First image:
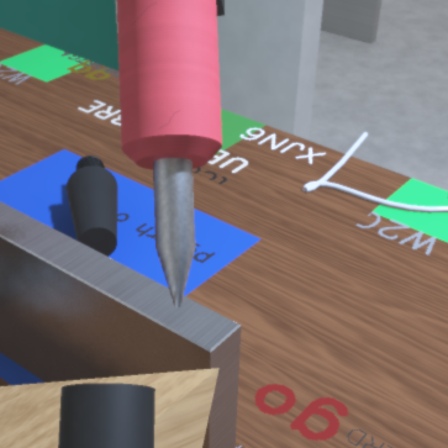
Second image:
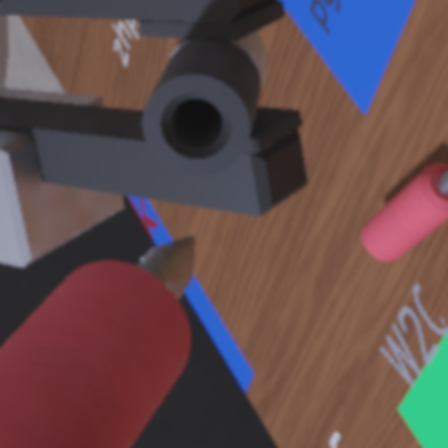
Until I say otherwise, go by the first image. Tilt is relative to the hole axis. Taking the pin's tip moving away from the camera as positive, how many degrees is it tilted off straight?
10°
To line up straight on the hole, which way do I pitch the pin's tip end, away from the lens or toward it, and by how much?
Toward the lens, 10°
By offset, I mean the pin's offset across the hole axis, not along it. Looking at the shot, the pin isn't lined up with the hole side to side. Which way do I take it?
Left
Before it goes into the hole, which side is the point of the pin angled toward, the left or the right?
It's angled toward the right.
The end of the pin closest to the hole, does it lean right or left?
It leans right.
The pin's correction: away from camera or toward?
Away from the camera.
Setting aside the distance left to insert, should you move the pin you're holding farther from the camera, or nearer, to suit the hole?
Farther
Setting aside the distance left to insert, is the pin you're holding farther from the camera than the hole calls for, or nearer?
Nearer
